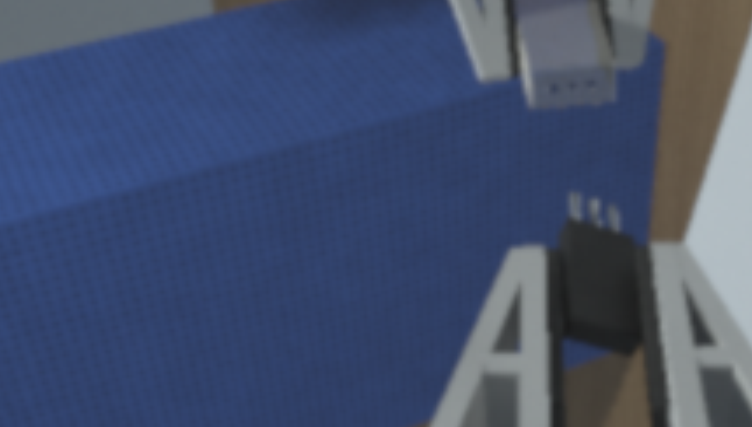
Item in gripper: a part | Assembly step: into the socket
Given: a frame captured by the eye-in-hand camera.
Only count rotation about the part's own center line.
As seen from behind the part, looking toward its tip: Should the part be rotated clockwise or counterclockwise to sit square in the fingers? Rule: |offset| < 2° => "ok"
counterclockwise
